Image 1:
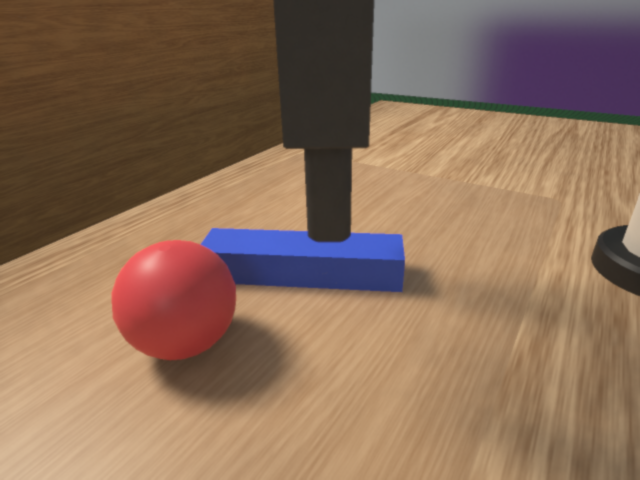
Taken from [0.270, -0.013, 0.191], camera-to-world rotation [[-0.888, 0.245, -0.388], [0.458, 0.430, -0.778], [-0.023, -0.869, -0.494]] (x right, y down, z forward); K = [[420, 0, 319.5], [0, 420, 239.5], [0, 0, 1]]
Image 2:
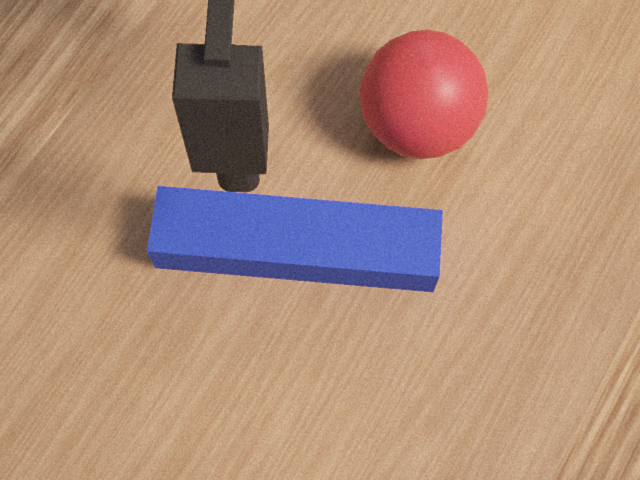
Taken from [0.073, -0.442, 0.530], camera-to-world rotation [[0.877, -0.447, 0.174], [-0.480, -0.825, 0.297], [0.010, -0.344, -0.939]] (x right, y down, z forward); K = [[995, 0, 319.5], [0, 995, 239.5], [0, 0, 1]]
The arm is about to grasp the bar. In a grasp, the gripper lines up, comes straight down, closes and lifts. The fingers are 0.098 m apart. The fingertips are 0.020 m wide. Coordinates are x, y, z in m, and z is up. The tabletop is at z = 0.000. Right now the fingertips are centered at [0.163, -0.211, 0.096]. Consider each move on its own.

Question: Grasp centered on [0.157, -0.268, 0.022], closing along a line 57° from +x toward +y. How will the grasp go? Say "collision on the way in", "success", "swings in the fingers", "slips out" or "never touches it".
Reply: success

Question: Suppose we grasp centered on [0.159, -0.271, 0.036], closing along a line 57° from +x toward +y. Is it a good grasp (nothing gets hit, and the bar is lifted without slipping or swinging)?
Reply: No

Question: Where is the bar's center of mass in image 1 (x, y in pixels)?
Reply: [302, 258]

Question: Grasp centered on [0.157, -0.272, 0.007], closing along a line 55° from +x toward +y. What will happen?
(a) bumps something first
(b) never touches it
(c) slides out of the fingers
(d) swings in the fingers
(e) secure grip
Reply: e

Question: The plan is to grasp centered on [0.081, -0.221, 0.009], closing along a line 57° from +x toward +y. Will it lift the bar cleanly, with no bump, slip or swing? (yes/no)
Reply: no

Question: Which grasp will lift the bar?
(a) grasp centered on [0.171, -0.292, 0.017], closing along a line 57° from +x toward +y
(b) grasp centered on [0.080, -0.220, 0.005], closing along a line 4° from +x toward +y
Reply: (a)

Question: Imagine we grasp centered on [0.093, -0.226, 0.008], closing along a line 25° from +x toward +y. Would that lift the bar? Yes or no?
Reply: No

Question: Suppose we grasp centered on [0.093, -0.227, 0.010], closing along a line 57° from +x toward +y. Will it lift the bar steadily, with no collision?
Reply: Yes.

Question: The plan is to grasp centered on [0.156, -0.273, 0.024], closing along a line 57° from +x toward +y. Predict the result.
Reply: It's held firmly, and lifts cleanly.

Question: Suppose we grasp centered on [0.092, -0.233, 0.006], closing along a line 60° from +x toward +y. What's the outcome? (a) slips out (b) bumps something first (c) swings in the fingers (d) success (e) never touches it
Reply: d
